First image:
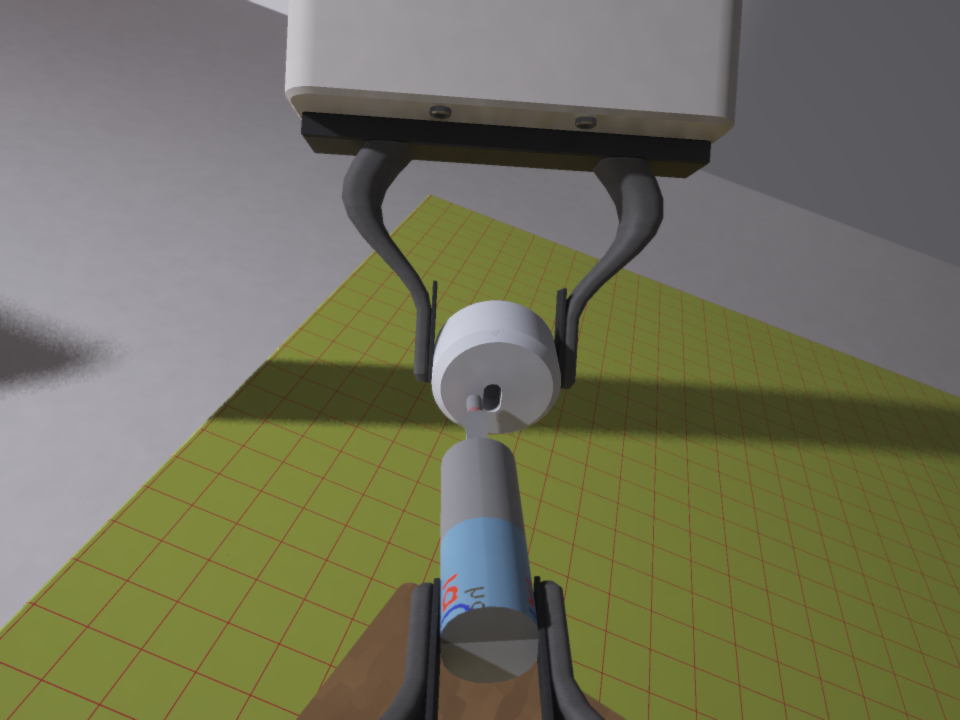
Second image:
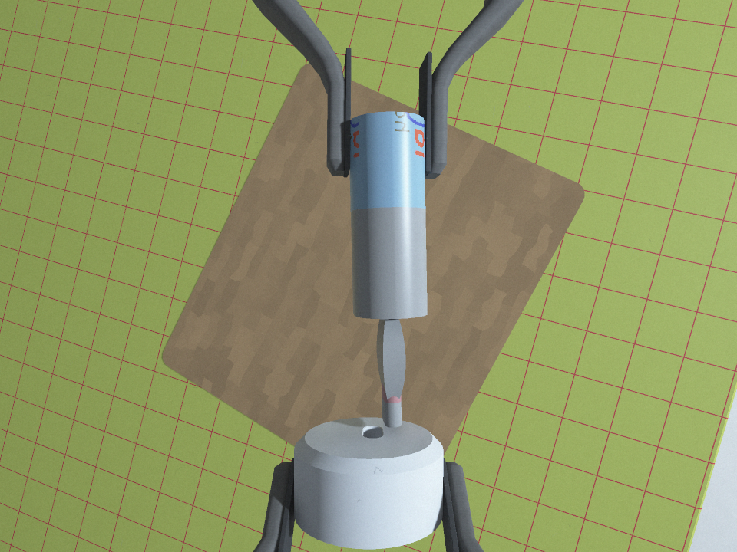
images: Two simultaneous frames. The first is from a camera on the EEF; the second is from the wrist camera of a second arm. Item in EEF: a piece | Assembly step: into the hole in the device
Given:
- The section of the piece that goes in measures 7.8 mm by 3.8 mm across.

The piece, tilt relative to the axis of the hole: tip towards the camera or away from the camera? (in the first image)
Away
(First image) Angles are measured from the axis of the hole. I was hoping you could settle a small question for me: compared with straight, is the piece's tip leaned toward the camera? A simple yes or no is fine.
No
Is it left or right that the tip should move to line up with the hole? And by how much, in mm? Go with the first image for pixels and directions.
Right, 4.4 mm
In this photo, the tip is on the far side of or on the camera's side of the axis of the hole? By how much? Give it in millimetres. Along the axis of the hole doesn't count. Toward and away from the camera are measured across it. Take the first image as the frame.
Far side, 1.1 mm
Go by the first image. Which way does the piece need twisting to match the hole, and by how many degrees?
Clockwise, 5.7°
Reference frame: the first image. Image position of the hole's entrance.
(492, 398)
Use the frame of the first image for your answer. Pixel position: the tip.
(474, 406)
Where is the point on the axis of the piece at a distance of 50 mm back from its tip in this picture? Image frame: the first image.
(484, 568)
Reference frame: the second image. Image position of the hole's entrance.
(372, 431)
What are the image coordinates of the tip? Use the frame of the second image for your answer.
(391, 421)
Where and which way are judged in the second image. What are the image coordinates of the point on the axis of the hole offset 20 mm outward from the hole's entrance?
(373, 341)
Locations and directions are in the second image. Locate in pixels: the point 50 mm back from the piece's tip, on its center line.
(387, 197)
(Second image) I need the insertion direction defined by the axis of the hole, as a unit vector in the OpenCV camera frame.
[0.00, 1.00, 0.01]
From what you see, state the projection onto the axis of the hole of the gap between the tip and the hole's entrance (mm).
1.8 mm
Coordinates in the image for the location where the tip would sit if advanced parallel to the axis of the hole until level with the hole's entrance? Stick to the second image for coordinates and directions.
(391, 429)
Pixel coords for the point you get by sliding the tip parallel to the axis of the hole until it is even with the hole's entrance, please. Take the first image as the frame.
(474, 402)
